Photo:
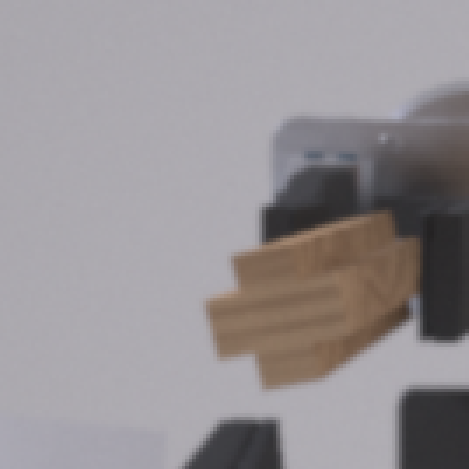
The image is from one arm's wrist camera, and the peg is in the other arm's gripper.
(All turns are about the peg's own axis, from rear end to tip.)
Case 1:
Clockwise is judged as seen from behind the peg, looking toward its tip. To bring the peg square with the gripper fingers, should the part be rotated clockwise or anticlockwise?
Anticlockwise

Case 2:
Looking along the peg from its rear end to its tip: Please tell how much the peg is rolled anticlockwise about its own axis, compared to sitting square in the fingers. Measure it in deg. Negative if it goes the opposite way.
-13

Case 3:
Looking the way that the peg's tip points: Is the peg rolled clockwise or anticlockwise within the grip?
Clockwise
